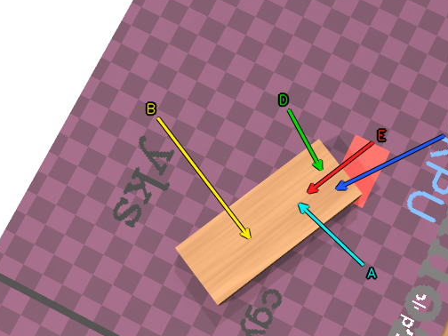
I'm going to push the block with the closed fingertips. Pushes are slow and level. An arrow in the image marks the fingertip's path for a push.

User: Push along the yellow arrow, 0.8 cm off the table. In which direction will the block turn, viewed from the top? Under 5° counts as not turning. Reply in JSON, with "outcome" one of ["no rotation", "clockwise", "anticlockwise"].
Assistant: {"outcome": "anticlockwise"}
